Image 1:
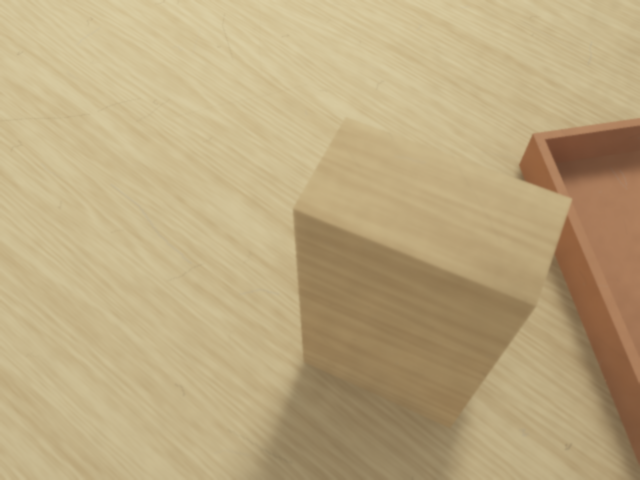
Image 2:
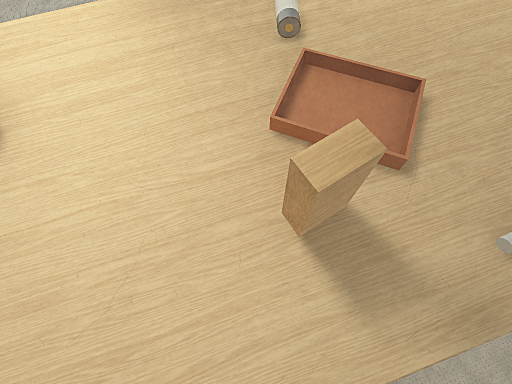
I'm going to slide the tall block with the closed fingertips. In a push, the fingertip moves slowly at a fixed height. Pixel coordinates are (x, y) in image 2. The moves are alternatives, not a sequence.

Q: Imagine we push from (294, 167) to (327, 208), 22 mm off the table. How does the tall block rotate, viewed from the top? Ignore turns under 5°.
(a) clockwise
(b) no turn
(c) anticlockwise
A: a

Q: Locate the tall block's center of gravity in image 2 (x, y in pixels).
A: (323, 187)

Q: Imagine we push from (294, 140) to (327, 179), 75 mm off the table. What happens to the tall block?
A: It starts to tip over.
